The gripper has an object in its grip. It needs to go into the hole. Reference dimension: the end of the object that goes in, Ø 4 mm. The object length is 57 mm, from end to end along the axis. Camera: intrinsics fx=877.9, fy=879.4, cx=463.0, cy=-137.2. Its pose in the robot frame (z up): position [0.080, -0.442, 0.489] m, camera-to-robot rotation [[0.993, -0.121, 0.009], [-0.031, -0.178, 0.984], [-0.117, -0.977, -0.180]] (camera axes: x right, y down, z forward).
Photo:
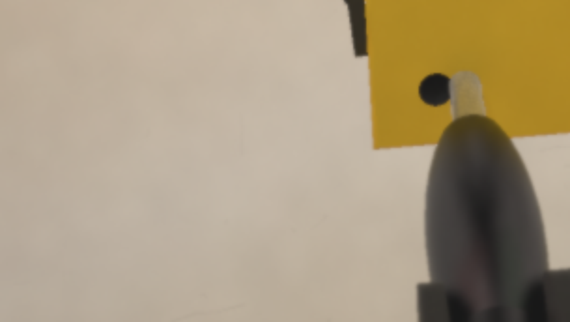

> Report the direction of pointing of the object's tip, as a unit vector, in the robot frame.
[-0.02, 1.00, 0.09]

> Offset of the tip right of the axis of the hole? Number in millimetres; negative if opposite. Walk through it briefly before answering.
Tip at (464, 84), hole at (436, 89)
Gap along the axis ≈ 1.6 mm
Pushed straight in, it lands at (463, 78)
Its miss has a component of 28.8 px right
Scale that way ≈ 7.85 px/mm
Offset = 28.8 / 7.85 = 3.7 mm
Answer: +3.7

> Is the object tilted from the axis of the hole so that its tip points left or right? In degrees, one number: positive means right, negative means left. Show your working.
Tip at (464, 84)
30 mm back along its center line: (486, 247)
If it were straight, that would be at (501, 226)
The difference has a component of 18.7 px left
At about 10.78 px/mm, that's 18.7 / 10.78 = 1.7 mm
Its tail end leans asin(1.7 / 30) = 3° that way, so its tip points right
Answer: +3

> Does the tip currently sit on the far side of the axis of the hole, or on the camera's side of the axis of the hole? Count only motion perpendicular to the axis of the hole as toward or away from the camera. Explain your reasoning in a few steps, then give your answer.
Tip at (464, 84), hole at (436, 89)
Gap along the axis ≈ 1.6 mm
Pushed straight in, it lands at (463, 78)
Its miss has a component of 4.6 px towards the camera
Scale that way ≈ 7.25 px/mm
Offset = 4.6 / 7.25 = 0.6 mm
Answer: camera's side

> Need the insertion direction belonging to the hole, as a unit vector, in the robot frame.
[-0.08, 1.00, 0.03]

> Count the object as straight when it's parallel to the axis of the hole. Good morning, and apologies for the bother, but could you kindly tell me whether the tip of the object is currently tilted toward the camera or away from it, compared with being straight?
Toward

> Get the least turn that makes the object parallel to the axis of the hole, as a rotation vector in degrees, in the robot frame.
[-4, 0, 3]

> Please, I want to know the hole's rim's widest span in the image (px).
36

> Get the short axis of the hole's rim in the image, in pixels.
33

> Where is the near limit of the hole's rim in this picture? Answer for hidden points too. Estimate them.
(432, 73)

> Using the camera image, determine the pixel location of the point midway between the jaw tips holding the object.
(492, 303)

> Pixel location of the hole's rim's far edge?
(439, 105)

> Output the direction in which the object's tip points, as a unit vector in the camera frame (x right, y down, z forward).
[-0.07, -0.26, 0.96]

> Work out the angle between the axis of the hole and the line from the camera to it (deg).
26

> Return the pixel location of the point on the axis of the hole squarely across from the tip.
(437, 95)
